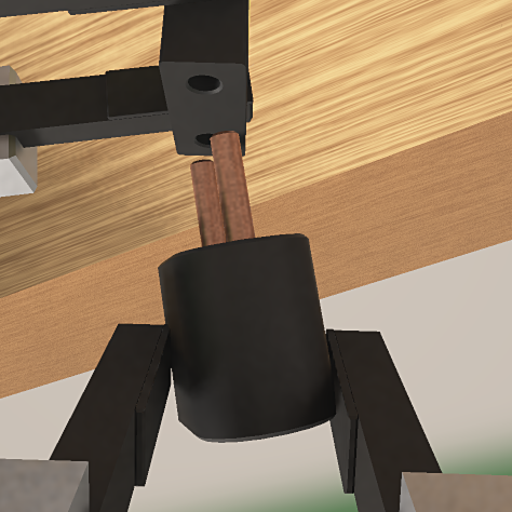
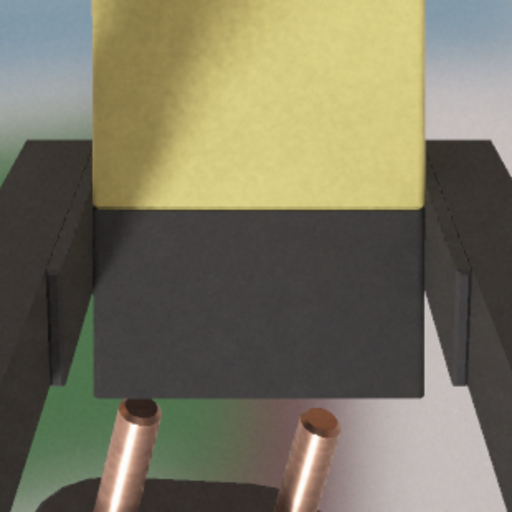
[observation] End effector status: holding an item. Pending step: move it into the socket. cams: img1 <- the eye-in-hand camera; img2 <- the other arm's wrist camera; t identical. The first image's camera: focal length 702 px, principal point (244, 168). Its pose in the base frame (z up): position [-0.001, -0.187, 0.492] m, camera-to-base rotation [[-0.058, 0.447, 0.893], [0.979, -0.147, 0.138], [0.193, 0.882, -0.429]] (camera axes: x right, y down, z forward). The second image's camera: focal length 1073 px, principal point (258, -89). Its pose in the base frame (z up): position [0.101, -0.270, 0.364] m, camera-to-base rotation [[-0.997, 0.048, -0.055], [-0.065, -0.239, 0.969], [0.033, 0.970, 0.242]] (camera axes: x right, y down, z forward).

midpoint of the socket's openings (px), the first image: (207, 115)
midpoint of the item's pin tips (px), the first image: (211, 148)
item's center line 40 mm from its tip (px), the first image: (250, 400)
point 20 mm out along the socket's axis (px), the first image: (200, 231)
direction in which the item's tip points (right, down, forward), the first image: [-0.16, -0.97, 0.18]
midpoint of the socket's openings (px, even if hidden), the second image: (258, 369)
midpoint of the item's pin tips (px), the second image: (233, 412)
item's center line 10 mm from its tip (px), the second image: (211, 495)
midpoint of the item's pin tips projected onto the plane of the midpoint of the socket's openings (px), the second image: (233, 365)
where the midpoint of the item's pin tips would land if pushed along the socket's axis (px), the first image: (213, 122)
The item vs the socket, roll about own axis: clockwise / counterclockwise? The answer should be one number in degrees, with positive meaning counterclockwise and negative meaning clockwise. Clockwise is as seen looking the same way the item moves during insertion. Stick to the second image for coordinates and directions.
-13
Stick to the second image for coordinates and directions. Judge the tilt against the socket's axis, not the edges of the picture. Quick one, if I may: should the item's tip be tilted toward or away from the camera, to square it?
Away
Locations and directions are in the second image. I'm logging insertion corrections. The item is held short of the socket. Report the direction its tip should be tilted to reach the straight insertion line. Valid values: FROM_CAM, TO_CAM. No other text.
FROM_CAM
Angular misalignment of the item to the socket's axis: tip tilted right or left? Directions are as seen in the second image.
right
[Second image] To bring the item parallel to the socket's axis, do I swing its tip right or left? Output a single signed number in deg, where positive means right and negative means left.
-13
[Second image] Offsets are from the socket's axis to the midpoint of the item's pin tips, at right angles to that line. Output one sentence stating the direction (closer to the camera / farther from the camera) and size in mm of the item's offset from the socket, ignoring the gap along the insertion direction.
The item is 1 mm farther from the camera.
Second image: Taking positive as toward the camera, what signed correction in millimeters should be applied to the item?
+1 mm
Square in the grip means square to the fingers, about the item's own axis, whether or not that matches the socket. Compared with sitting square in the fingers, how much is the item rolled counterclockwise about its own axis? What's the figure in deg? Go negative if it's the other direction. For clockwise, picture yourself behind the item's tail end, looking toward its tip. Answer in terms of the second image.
-14
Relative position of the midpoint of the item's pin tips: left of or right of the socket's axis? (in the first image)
right
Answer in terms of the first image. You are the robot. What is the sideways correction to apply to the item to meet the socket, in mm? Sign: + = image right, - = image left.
-1 mm
